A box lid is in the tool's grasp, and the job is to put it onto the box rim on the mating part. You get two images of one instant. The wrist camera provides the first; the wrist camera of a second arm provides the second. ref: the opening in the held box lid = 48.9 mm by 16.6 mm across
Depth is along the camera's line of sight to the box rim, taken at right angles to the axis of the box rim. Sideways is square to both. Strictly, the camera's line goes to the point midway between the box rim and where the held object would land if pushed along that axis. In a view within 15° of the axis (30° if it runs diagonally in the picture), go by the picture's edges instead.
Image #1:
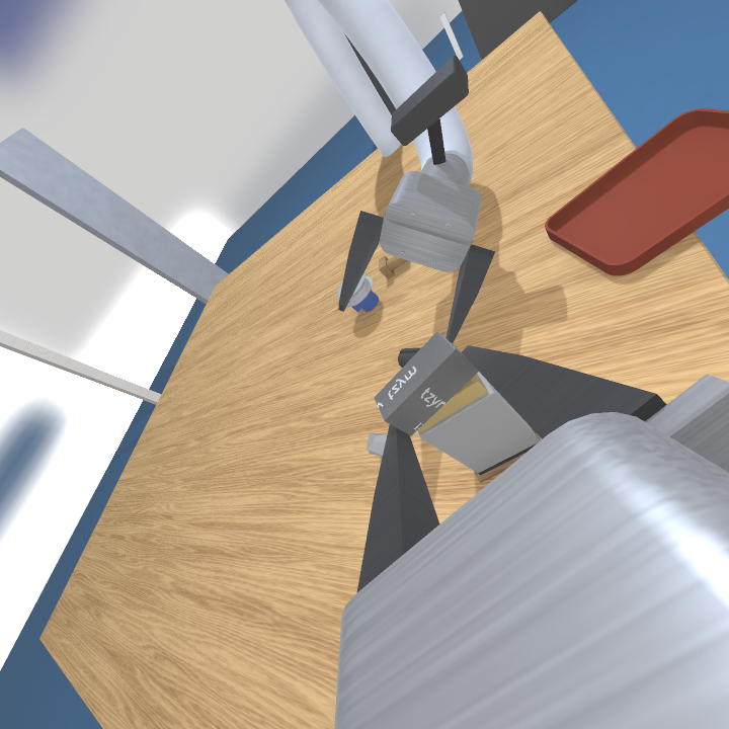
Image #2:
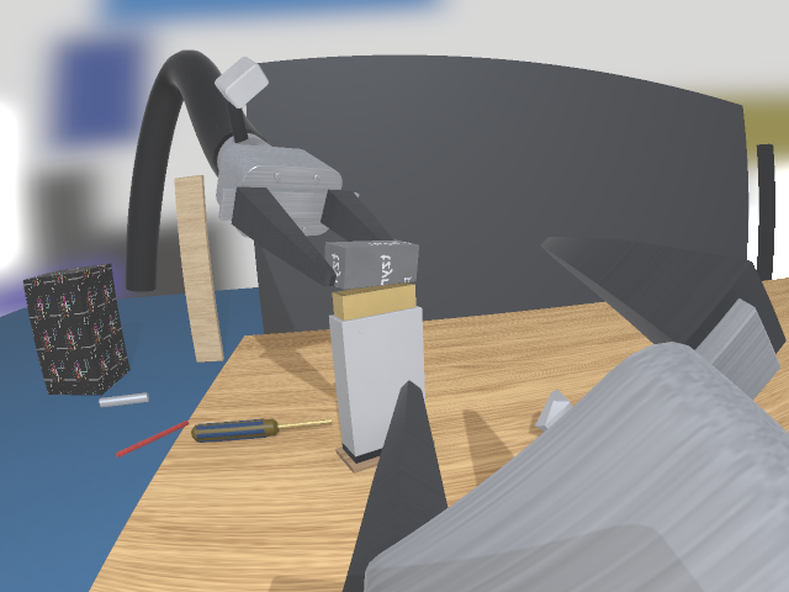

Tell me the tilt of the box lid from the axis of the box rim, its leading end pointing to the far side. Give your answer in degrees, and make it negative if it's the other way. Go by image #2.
3
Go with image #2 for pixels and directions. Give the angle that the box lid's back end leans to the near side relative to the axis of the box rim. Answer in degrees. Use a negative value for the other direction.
3
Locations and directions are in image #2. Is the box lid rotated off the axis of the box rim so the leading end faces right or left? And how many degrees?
7° left
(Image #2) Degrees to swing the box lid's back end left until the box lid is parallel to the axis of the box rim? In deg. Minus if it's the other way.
7
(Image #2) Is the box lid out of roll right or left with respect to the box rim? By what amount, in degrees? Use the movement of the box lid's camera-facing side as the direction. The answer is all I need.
11° right
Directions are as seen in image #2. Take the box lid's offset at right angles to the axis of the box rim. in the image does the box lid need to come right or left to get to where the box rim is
right
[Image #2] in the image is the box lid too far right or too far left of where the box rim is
too far left
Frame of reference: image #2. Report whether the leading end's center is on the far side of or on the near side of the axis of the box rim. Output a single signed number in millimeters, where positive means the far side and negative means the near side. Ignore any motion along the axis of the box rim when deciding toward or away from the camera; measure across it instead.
1.8
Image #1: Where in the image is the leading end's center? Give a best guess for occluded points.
(436, 393)
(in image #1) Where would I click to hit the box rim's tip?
(437, 393)
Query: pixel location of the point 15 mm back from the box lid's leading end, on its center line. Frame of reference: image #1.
(420, 381)
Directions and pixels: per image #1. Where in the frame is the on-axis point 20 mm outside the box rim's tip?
(419, 379)
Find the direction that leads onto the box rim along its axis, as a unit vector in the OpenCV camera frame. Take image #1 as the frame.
[0.64, 0.47, 0.61]
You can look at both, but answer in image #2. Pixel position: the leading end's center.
(371, 281)
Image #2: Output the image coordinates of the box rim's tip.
(374, 288)
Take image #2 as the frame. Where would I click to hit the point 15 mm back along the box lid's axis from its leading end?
(372, 256)
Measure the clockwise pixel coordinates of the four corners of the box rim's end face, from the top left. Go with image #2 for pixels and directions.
(332, 292), (402, 281), (415, 284), (342, 296)
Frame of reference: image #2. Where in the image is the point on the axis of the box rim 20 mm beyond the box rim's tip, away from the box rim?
(372, 254)
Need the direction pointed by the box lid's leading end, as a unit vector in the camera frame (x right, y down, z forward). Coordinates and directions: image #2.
[-0.07, 0.97, 0.23]
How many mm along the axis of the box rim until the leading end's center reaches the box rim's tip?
3.7 mm
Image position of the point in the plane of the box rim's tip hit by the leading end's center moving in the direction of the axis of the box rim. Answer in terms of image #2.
(371, 287)
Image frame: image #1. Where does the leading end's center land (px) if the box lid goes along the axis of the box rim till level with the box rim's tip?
(439, 396)
